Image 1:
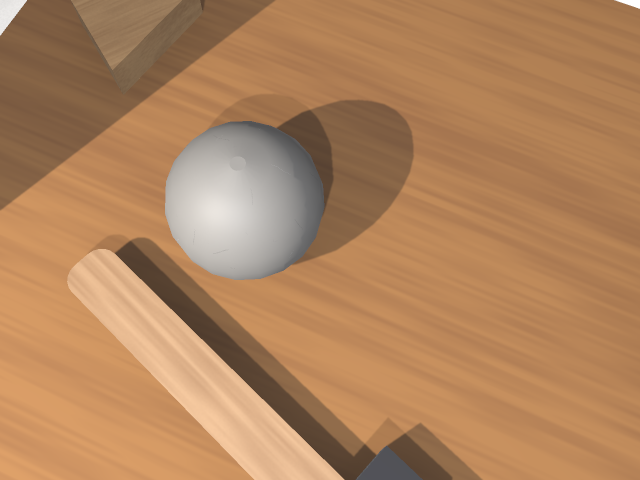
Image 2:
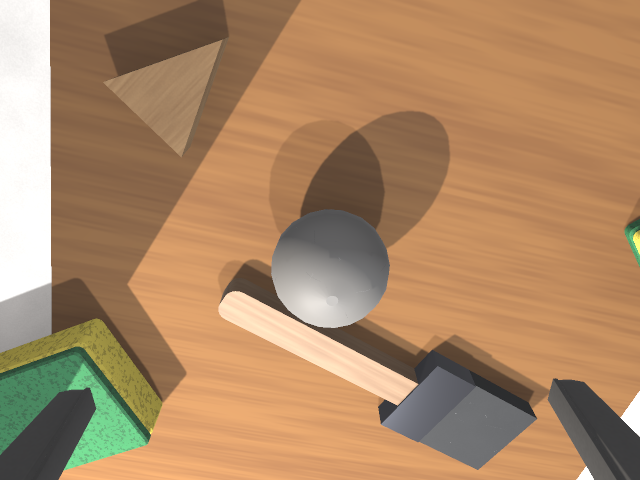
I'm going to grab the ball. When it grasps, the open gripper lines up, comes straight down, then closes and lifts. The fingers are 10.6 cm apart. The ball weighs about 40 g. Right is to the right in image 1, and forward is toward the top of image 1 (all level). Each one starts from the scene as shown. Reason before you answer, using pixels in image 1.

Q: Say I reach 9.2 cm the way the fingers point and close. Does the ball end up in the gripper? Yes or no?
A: Open fingertips: (85, 112) and (404, 160)
Their height above the table: 2.8 cm
Way in: clear.
The fingers overlap it by 1.4 cm from their tips.
They only catch its edge, so the first finger pushes it aside.
Answer: No

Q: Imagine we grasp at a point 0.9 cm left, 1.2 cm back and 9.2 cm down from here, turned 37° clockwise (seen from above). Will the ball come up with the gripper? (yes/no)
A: Open fingertips: (112, 69) and (330, 283)
Their height above the table: 2.8 cm
Way in: clear.
The fingers overlap it by 2.2 cm from their tips.
Width at the pads: 4.9 cm
Once gripped, the pads press on it about 10° from head-on.
Weight: about 40 g
Center of mass: (245, 201), 0.0 cm horizontally from the middle of where it's gripped
The pads can hold that.
Answer: yes

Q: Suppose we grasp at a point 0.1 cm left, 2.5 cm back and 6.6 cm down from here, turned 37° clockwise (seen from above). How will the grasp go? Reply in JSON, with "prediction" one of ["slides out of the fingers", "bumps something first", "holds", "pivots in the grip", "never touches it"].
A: Open fingertips: (109, 51) and (364, 299)
Their height above the table: 5.4 cm
Way in: clear.
Between the pads: nothing. They close 0.4 cm short of it.
Answer: {"prediction": "never touches it"}

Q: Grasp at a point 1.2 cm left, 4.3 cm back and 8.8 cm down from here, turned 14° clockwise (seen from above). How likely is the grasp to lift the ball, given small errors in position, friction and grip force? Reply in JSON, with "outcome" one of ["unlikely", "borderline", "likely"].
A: Open fingertips: (43, 190) and (362, 326)
Their height above the table: 3.2 cm
Way in: clear.
The fingers overlap it by 0.6 cm from their tips.
They only catch its edge, so the first finger pushes it aside.
Answer: {"outcome": "unlikely"}
